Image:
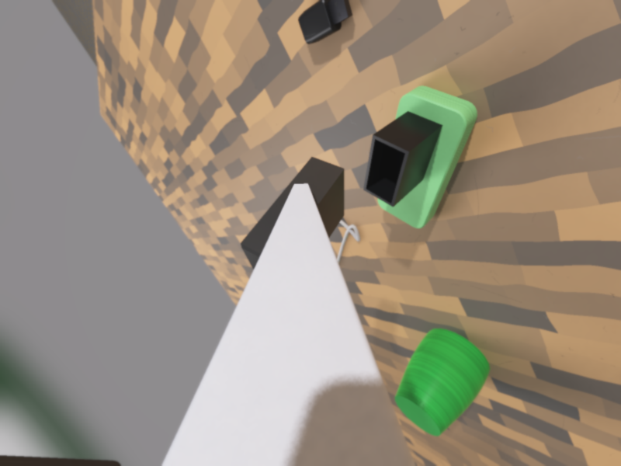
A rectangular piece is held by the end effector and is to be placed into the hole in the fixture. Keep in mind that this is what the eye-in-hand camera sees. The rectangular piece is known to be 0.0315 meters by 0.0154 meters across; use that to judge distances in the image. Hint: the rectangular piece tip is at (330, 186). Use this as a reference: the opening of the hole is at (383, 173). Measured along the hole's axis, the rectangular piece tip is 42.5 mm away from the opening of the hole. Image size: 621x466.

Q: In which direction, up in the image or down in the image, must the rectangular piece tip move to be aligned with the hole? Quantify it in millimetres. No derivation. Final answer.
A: 10.6 mm down
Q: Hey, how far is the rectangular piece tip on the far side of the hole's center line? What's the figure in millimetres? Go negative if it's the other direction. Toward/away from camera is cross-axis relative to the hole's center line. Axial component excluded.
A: -11.4
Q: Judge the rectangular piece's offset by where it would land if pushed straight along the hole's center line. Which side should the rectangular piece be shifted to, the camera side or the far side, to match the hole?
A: The far side, 11.4 mm.
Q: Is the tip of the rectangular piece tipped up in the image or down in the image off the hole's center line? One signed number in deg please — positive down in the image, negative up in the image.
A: -14
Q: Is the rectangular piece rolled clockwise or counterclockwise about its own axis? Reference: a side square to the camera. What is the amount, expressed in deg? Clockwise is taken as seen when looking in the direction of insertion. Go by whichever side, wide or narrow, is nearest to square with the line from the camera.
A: 25° counterclockwise
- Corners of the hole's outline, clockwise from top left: (374, 138), (405, 153), (391, 203), (365, 189)
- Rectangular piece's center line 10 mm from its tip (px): (318, 202)
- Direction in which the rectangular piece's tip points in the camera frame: [0.52, -0.74, 0.43]
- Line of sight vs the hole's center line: 45°
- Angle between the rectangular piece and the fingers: 33°
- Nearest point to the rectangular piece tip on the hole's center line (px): (332, 213)
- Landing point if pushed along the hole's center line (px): (384, 147)
